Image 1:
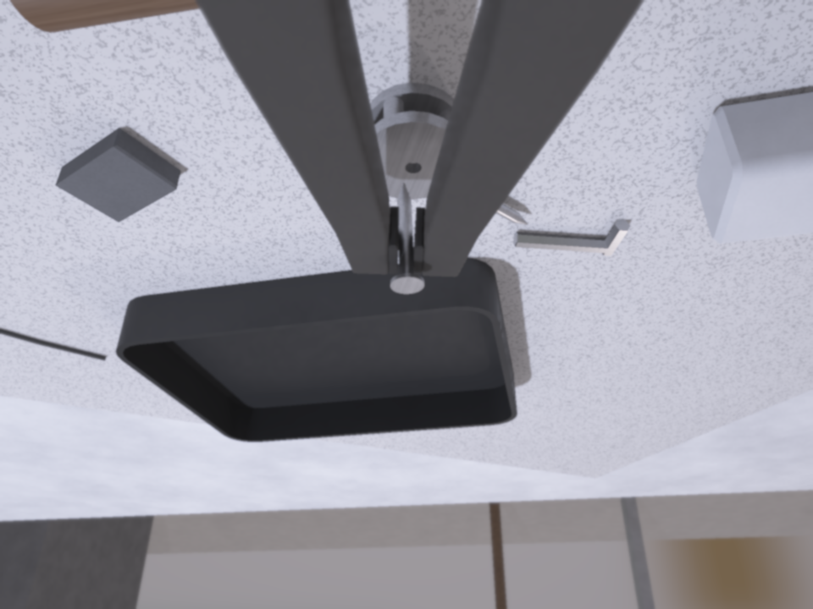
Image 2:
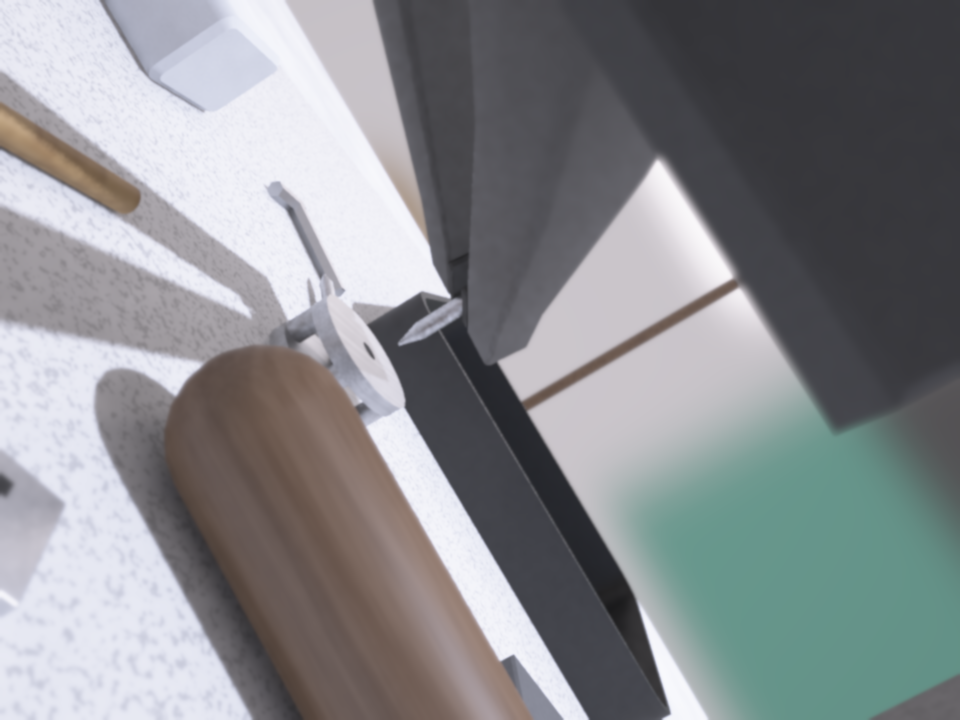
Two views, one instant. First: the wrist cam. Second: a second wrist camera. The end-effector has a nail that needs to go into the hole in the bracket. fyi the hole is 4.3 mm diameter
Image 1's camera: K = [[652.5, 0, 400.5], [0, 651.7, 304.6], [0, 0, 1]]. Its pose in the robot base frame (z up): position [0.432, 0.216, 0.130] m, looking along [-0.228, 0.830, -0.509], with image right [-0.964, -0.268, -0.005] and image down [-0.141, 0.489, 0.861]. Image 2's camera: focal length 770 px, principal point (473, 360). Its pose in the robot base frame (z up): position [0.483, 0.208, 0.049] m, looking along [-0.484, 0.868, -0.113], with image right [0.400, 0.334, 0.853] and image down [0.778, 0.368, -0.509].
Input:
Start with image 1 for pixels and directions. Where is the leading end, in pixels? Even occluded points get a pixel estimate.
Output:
(403, 183)
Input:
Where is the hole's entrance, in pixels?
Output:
(413, 167)
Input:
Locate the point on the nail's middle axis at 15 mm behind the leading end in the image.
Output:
(405, 233)
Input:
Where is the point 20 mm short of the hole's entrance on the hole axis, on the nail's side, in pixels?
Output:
(413, 229)
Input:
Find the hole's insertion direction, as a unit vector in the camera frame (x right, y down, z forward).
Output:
[0.01, -0.86, 0.51]
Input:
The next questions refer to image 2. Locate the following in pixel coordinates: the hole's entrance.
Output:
(369, 350)
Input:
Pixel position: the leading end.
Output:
(398, 344)
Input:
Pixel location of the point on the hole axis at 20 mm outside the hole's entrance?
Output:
(451, 300)
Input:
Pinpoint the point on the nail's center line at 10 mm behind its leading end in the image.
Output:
(440, 318)
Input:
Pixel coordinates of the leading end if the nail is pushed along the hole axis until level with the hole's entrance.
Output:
(372, 360)
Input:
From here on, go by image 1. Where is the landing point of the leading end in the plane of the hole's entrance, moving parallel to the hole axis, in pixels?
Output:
(403, 164)
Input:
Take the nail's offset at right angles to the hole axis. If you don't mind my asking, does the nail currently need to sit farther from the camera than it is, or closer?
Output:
farther
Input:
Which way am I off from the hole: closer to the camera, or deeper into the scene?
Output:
Closer to the camera.
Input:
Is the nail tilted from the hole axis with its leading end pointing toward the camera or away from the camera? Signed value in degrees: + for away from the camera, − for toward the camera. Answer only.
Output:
-2.9
